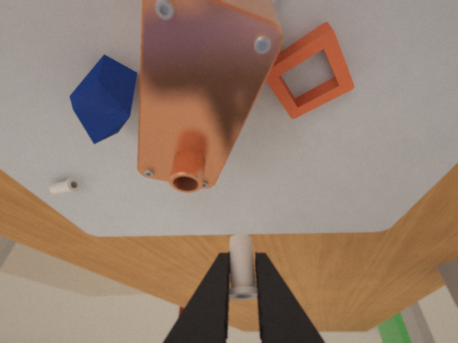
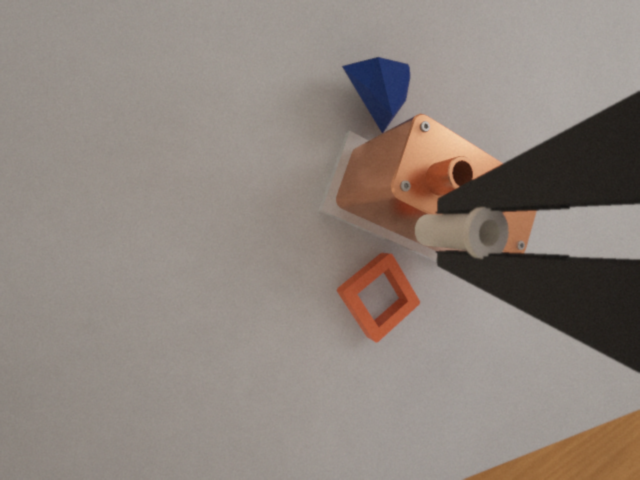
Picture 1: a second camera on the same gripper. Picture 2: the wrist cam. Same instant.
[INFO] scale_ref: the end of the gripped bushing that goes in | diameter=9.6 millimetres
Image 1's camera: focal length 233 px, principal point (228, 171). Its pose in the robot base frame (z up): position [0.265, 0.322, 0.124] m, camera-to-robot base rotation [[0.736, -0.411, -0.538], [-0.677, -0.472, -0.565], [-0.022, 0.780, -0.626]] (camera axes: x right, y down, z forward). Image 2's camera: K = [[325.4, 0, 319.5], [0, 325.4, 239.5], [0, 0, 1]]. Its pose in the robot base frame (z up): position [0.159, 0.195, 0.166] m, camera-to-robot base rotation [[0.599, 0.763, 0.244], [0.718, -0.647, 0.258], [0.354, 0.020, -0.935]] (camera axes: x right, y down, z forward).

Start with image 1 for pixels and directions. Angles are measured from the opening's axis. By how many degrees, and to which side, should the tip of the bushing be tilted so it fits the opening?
2° to the right
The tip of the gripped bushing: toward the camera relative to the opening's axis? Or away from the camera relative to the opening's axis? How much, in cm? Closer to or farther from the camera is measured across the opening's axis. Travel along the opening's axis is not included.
Away, 2.23 cm
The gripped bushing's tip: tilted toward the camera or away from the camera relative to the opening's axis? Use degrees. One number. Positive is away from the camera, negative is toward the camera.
0
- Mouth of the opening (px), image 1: (185, 183)
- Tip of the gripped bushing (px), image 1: (240, 238)
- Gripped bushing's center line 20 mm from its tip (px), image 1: (243, 288)
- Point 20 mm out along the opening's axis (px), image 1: (177, 232)
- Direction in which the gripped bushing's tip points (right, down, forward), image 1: [-0.02, -0.78, 0.63]
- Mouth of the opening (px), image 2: (462, 173)
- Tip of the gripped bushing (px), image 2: (427, 230)
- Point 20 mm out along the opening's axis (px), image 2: (511, 162)
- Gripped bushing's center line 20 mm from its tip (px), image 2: (480, 232)
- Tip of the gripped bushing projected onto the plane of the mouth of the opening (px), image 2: (405, 230)
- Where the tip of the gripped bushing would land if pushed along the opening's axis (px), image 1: (240, 214)
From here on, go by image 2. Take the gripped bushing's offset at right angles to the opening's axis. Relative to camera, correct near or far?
Far
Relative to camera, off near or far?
Near
